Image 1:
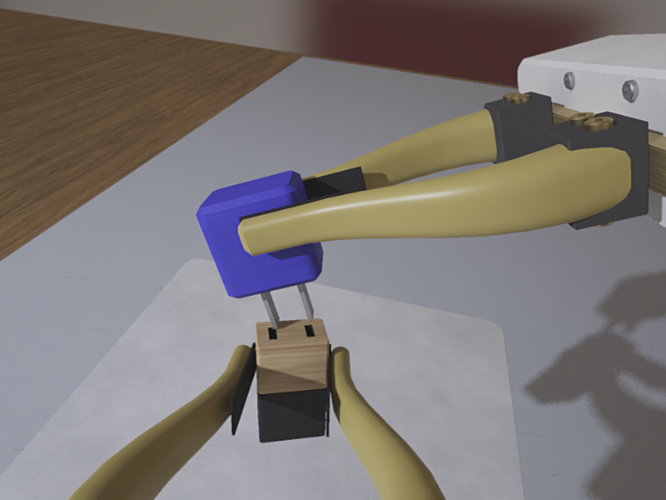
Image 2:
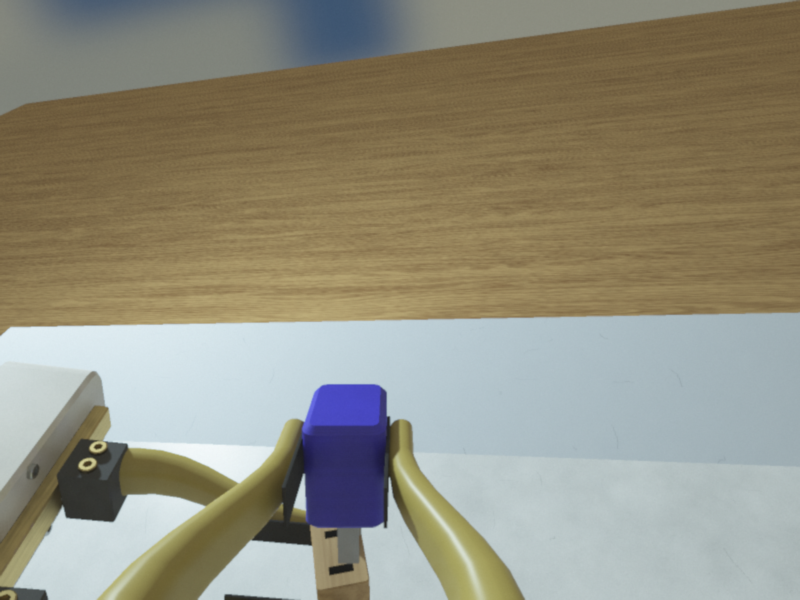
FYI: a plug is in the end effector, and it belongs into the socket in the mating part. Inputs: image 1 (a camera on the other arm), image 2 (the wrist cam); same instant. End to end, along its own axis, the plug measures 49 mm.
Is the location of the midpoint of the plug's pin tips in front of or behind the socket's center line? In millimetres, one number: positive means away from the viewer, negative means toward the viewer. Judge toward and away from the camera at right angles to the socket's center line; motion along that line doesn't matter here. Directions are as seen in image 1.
4
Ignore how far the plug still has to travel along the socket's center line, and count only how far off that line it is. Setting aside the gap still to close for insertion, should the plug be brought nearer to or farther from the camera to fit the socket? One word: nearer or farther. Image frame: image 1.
nearer
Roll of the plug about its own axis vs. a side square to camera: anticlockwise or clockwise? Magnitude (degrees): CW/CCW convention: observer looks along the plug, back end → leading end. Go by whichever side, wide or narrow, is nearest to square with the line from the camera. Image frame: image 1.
Clockwise, 15°
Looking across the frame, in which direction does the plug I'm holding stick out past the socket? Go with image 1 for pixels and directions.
To the right.
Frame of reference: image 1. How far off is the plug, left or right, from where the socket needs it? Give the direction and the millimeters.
1 mm right
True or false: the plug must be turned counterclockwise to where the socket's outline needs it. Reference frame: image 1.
True
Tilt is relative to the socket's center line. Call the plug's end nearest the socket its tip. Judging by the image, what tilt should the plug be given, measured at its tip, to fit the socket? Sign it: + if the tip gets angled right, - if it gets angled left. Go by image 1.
-17°
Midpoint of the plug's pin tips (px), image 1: (294, 320)
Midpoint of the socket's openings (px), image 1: (291, 332)
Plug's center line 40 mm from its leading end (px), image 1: (257, 215)
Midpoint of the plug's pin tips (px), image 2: (350, 548)
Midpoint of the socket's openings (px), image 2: (338, 550)
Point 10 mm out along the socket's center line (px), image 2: (337, 530)
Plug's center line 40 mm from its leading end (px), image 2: (348, 432)
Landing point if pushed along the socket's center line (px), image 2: (350, 552)
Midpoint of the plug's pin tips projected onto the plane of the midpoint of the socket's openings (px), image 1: (294, 326)
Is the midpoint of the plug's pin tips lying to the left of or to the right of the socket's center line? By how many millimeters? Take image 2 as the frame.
Right, 4 mm
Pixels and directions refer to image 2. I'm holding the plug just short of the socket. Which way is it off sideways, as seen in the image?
Right.
